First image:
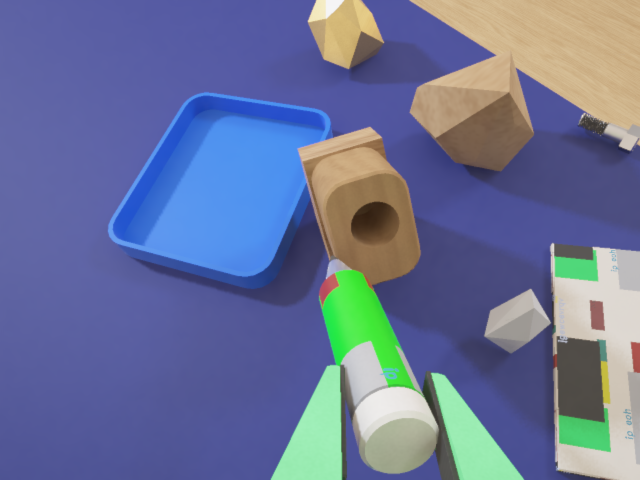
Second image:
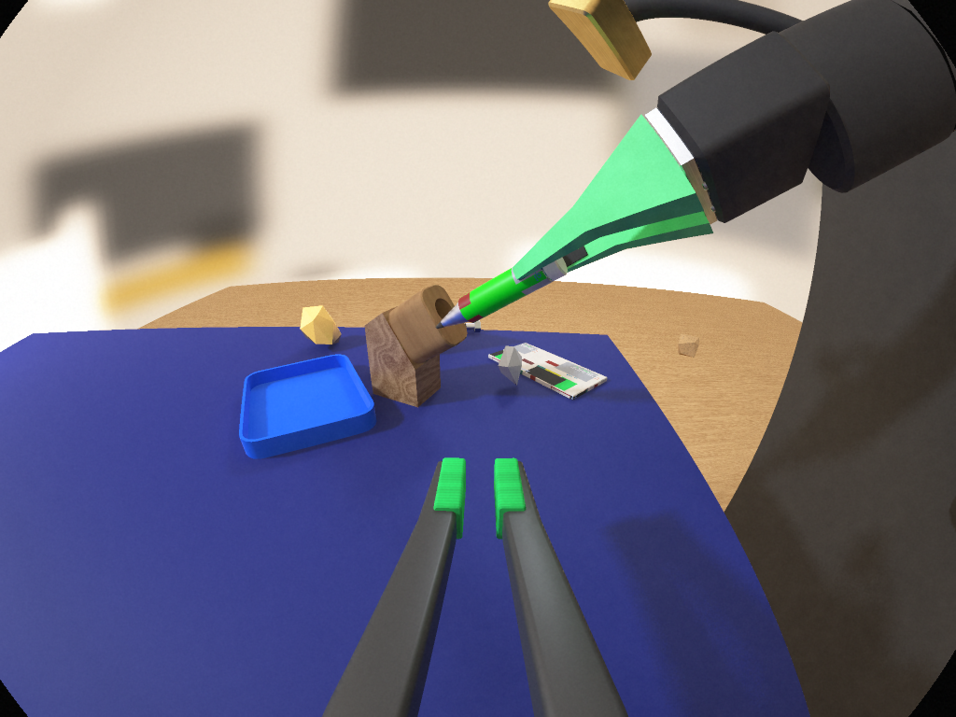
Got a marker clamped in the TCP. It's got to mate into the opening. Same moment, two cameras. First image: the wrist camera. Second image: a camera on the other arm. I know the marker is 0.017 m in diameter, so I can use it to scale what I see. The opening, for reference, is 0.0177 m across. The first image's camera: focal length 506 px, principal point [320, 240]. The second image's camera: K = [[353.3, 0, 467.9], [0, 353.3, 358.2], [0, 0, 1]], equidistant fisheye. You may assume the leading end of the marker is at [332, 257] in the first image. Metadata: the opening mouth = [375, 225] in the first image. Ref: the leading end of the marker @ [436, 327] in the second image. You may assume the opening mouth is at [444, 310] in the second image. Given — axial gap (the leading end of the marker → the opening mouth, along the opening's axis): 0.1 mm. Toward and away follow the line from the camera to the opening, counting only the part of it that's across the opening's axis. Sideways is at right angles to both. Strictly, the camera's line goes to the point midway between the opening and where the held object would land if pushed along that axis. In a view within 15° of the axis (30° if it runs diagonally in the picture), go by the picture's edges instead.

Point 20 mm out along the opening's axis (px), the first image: [389, 248]
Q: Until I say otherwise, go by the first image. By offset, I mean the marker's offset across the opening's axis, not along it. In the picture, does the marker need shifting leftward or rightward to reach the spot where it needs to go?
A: It needs shifting rightward.
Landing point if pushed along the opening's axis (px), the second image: [436, 327]
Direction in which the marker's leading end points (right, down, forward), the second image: [-0.75, 0.35, 0.56]
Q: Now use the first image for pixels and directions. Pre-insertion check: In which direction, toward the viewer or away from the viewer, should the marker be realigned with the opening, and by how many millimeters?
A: Toward the viewer, 4.3 mm
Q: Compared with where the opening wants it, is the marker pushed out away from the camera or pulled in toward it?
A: Pushed out
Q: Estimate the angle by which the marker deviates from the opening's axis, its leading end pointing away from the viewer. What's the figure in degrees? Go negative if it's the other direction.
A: 0.0
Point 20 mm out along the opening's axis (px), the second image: [467, 296]
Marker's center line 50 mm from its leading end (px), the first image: [361, 337]
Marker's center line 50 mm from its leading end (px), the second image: [500, 291]
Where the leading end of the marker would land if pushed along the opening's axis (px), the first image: [332, 257]
